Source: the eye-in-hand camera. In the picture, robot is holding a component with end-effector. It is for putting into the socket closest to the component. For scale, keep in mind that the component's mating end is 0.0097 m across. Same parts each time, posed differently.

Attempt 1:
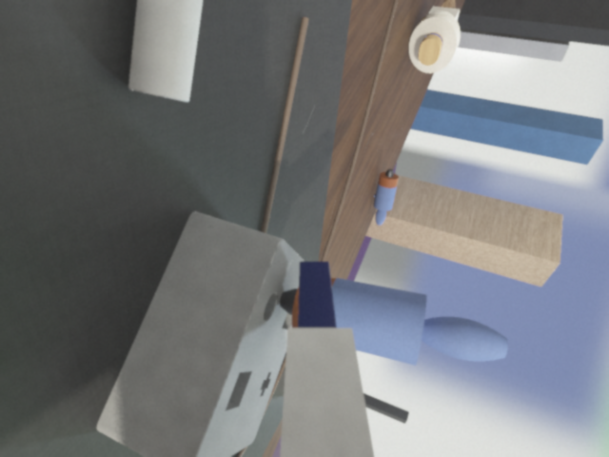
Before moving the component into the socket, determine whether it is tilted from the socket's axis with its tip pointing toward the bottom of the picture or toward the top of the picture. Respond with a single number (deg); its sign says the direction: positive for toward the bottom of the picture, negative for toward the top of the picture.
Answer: 7
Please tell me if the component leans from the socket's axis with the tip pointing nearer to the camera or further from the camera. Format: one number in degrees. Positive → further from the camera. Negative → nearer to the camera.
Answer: 0
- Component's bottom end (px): (282, 299)
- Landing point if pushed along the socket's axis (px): (281, 298)
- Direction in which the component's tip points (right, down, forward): [-0.95, -0.16, 0.26]

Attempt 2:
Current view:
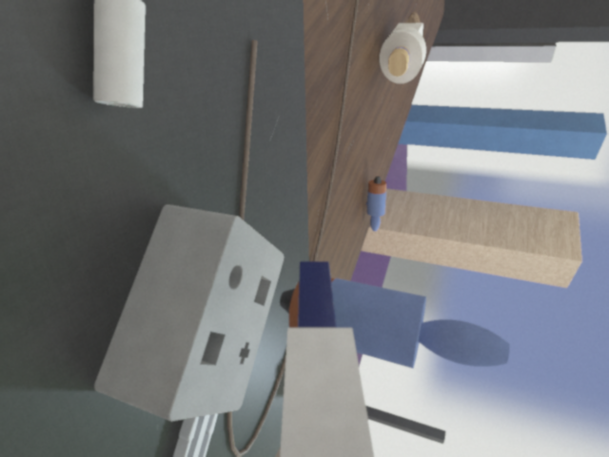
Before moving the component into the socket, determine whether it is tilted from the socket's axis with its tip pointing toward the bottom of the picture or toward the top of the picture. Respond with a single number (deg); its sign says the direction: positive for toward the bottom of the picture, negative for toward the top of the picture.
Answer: 0
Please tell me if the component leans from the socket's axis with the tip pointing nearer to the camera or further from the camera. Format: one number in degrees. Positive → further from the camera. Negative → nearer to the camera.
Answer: 0
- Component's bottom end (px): (282, 298)
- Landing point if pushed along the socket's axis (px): (226, 285)
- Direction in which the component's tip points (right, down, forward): [-0.92, -0.16, 0.35]

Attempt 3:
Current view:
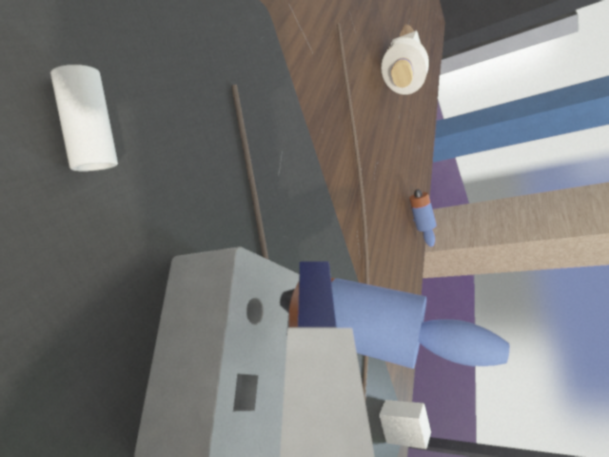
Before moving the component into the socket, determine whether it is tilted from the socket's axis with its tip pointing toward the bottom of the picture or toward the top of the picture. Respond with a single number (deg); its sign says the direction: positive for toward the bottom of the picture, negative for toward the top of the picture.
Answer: -15
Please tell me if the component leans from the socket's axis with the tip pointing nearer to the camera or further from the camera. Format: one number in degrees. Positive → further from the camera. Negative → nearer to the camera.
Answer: -12
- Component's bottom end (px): (282, 298)
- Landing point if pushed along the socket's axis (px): (256, 300)
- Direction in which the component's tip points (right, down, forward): [-0.92, -0.16, 0.35]

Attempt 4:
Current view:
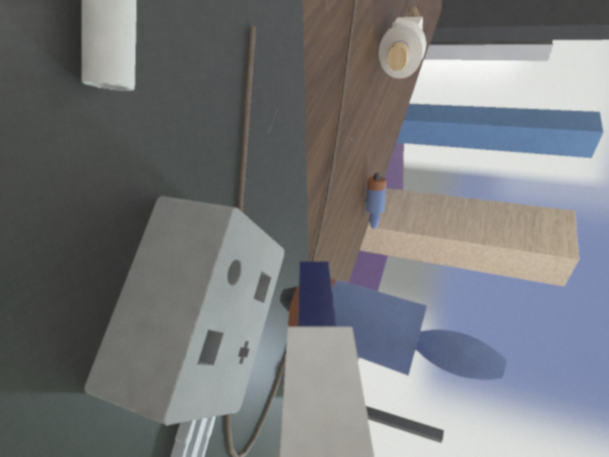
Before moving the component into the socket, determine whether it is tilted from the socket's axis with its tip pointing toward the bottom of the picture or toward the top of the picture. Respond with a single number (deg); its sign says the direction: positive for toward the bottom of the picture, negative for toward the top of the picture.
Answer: -5
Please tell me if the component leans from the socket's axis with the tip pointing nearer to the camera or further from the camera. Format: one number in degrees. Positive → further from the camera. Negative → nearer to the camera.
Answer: -2
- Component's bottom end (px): (282, 295)
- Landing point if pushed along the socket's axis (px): (233, 284)
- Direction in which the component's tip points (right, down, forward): [-0.91, -0.24, 0.33]

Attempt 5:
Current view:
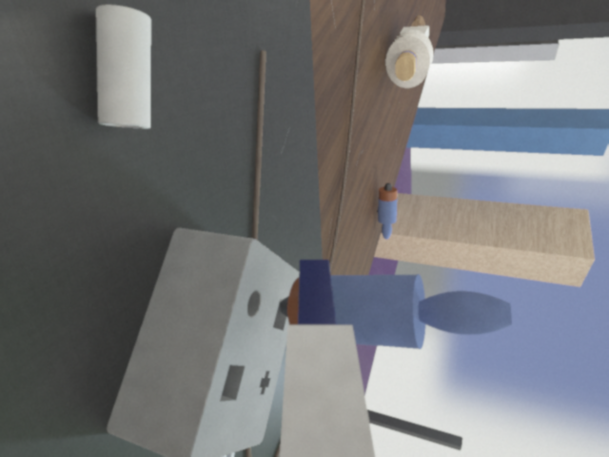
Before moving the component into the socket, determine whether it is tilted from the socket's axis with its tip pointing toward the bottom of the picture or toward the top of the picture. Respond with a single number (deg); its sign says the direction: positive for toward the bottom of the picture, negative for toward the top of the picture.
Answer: 9
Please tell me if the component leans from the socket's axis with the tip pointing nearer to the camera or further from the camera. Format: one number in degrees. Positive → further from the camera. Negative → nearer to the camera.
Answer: 6
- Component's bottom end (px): (283, 306)
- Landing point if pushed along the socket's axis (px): (256, 300)
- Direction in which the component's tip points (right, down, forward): [-0.90, 0.05, 0.43]

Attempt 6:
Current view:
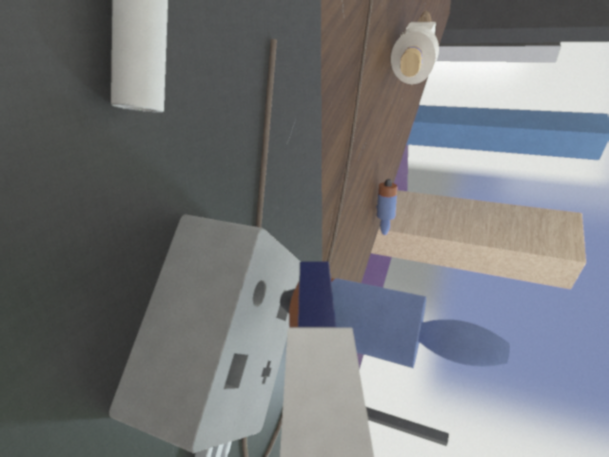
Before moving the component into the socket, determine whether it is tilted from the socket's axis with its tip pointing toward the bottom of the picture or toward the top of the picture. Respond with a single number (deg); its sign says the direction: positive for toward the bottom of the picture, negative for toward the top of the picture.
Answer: 0
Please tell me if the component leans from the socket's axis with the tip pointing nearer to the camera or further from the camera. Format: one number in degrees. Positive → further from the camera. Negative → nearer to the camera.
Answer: 0
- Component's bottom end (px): (282, 298)
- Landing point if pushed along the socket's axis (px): (259, 293)
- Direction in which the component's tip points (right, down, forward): [-0.92, -0.16, 0.35]

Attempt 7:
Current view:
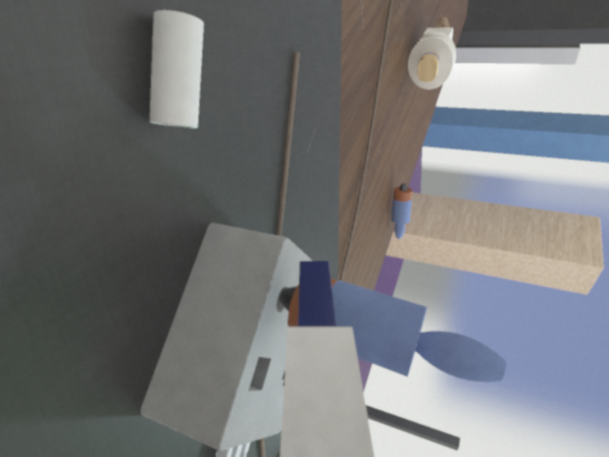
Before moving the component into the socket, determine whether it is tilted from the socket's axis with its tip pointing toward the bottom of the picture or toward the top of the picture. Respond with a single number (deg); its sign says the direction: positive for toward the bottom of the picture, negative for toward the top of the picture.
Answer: -4
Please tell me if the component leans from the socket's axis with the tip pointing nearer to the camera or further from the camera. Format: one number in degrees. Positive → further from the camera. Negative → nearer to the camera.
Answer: -3
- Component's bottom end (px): (283, 295)
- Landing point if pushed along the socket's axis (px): (274, 293)
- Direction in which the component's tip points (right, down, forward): [-0.91, -0.25, 0.35]
